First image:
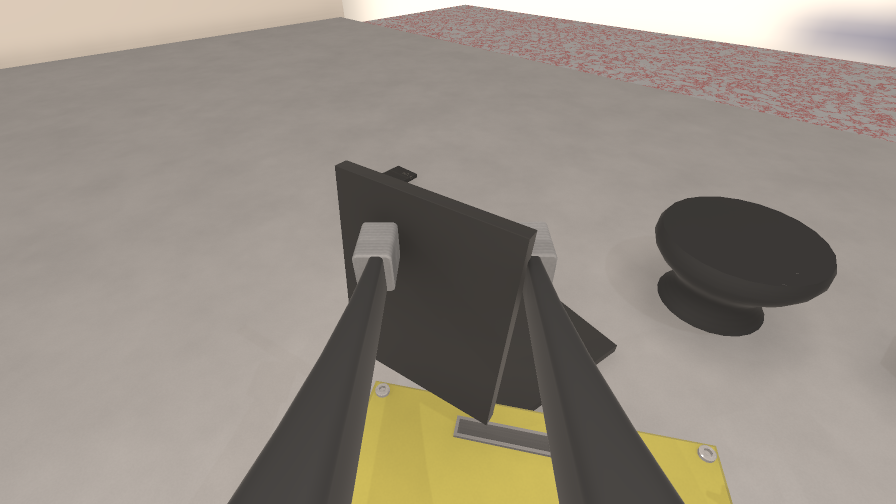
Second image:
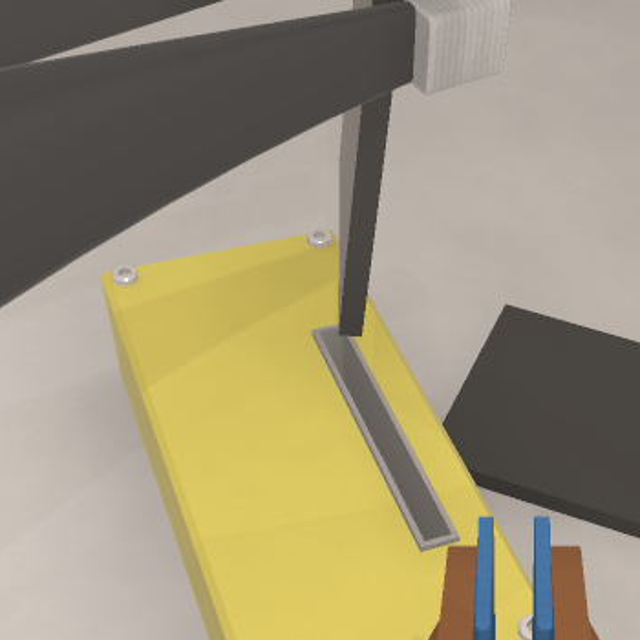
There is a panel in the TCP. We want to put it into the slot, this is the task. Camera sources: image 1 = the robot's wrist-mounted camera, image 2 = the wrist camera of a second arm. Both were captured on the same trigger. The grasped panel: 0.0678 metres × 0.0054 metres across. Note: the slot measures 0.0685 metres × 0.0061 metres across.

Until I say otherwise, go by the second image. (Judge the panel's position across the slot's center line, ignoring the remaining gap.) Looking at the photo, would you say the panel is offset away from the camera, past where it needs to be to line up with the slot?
Yes

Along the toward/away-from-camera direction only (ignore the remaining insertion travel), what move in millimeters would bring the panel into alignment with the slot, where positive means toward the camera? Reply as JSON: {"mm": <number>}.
{"mm": 54.6}

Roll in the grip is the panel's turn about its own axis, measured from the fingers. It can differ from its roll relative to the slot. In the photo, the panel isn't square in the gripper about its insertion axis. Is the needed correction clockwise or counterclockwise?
Counterclockwise

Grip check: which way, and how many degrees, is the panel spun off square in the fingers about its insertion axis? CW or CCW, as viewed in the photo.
CW 31°

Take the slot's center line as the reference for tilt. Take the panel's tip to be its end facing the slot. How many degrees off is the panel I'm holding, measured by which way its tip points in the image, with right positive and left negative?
-4°

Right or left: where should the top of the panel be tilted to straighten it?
left

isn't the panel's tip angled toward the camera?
no

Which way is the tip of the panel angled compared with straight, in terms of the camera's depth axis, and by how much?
Away from the camera, 3°

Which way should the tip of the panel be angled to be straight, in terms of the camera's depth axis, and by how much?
Toward the camera, 3°

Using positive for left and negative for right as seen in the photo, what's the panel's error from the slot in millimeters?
+8.0 mm

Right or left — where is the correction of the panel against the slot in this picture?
Right

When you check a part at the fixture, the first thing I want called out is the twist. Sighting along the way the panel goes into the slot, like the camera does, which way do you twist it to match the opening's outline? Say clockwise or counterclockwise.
counterclockwise

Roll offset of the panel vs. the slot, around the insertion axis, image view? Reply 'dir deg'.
cw 19
